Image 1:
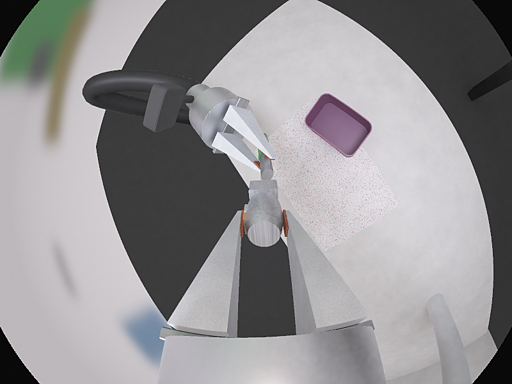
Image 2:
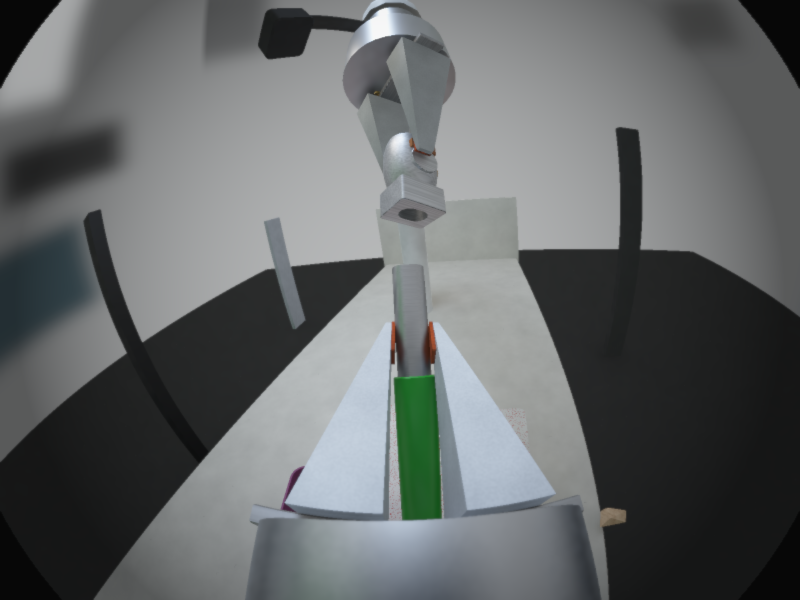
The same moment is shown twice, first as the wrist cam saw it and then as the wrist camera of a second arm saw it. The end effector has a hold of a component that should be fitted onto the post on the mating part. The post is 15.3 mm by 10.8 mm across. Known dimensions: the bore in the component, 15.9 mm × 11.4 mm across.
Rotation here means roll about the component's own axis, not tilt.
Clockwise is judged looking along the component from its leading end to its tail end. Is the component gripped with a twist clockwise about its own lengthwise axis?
yes
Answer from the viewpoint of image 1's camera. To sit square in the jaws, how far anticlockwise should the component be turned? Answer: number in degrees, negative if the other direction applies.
-4
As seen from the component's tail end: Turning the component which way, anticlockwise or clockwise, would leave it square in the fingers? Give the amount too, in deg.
4° clockwise
